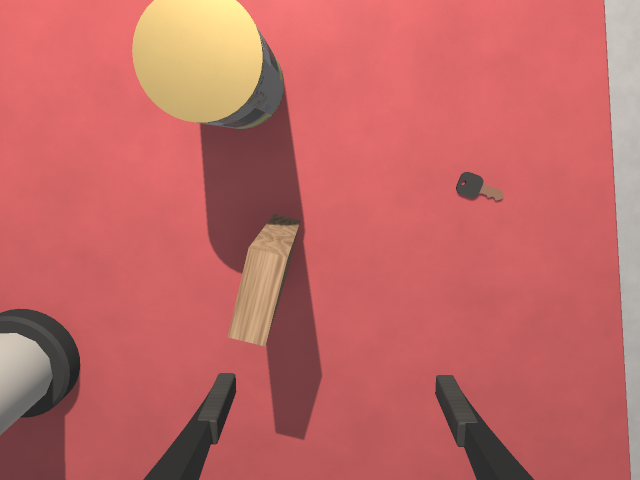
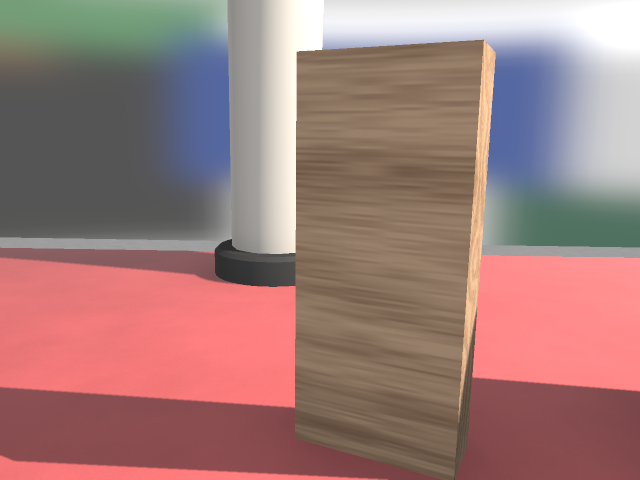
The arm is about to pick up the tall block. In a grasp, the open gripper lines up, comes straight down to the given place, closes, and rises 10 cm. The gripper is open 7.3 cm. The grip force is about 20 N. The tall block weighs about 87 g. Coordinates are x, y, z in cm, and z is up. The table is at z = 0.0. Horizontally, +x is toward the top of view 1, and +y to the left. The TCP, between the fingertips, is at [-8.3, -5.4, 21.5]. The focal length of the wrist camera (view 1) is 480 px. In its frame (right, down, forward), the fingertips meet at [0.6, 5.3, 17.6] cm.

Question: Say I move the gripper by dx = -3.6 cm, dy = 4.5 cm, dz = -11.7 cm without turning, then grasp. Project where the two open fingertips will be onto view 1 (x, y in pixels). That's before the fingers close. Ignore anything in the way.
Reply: [201, 343] and [318, 344]

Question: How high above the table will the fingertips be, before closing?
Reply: 9.8 cm

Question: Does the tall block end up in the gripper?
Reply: No
